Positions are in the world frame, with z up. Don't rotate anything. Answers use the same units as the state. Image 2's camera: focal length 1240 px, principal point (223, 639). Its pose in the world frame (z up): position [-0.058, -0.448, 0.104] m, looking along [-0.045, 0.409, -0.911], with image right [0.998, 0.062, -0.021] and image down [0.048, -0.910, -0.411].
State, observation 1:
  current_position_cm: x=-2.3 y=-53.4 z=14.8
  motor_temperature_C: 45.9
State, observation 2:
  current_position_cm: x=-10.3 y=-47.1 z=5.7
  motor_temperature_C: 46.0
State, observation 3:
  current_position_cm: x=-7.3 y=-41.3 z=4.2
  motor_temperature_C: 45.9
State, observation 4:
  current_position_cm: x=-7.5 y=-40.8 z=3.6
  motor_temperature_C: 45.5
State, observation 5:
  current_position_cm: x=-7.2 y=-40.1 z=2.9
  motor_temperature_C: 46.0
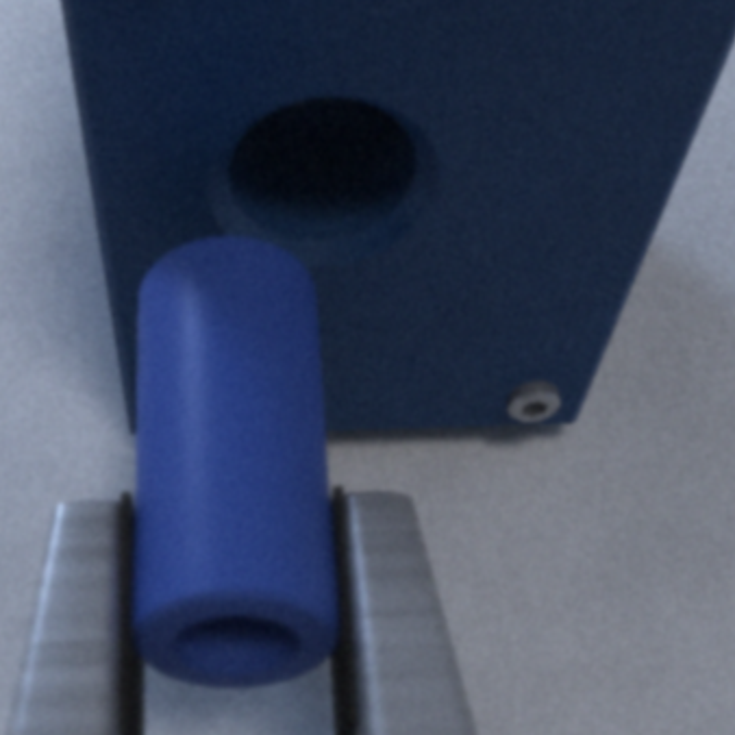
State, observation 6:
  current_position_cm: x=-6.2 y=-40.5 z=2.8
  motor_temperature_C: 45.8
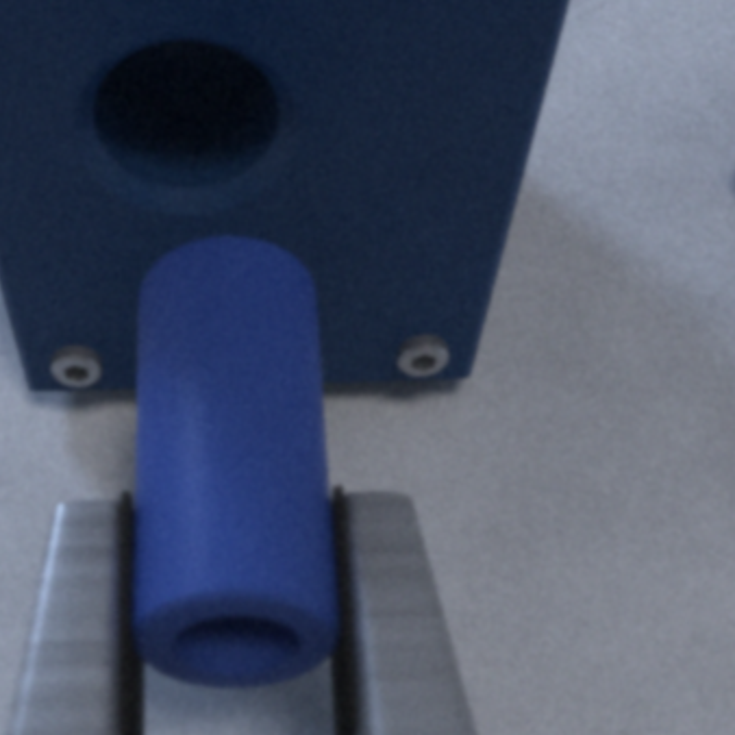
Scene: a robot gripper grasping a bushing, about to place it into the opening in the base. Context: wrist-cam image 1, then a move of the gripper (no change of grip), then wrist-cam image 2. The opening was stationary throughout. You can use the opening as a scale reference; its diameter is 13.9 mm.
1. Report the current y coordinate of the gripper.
-40.5
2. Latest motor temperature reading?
45.8 C
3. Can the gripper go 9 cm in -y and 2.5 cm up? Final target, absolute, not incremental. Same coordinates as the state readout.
x=-6.2 y=-49.5 z=5.3
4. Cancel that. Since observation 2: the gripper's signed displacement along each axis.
x=4.1 y=6.6 z=-2.9
